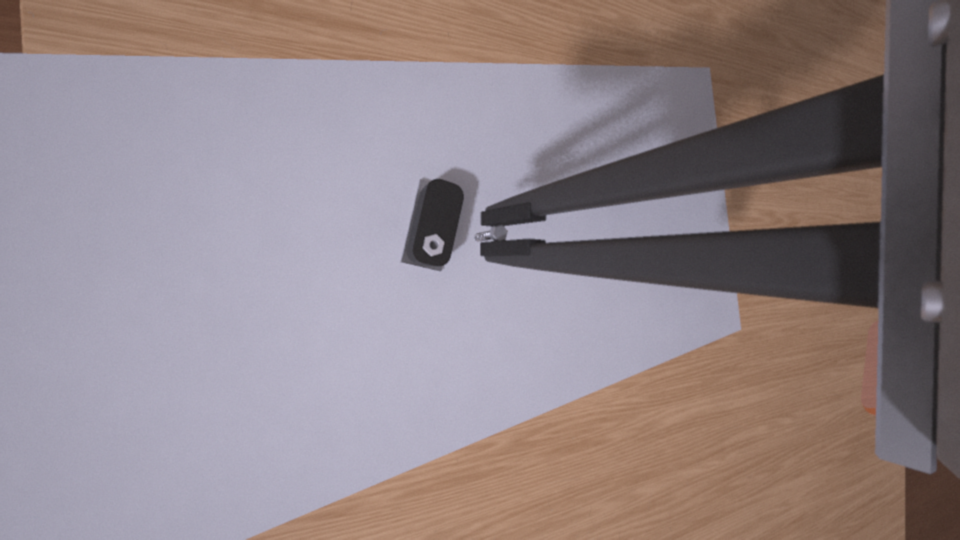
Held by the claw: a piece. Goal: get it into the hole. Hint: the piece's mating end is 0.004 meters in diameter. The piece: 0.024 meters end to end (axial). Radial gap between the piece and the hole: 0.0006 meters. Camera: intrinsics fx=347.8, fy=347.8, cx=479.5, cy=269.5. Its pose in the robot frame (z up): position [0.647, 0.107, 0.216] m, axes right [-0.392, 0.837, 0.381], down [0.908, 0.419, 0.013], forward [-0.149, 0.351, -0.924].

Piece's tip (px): (477, 237)
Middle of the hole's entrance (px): (434, 245)
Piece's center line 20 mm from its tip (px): (496, 233)
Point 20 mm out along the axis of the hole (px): (444, 242)
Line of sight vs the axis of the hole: 15 degrees
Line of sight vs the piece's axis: 23 degrees
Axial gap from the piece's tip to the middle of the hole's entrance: 45 mm
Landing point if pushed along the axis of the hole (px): (448, 243)
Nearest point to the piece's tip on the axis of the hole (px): (460, 239)
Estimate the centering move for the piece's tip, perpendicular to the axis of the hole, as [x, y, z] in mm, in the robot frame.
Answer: [4.7, -7.3, 0.0]
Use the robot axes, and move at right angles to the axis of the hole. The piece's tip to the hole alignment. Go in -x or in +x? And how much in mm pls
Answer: +x, 5 mm
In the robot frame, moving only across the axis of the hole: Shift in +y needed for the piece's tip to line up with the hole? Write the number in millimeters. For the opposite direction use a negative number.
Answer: -7
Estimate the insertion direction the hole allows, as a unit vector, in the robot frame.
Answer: [0.00, 0.00, -1.00]
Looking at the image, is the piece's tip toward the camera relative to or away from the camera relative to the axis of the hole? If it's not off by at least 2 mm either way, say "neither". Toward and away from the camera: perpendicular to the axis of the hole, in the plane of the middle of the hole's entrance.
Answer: Away
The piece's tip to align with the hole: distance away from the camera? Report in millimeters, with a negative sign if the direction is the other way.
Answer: -9
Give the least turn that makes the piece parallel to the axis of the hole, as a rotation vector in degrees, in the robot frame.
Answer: [0, 0, 0]
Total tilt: 0 degrees
